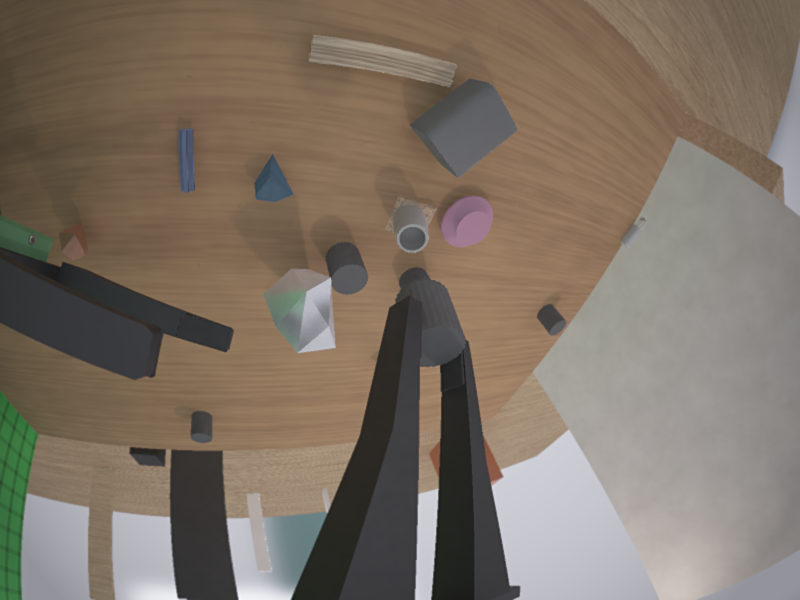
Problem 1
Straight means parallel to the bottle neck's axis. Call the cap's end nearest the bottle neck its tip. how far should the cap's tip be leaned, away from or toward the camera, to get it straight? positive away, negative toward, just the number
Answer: +6°
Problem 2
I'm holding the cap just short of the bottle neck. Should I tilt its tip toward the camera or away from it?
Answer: Away from the camera.
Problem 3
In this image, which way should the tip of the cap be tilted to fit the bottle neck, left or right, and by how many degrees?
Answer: Right, 5 degrees
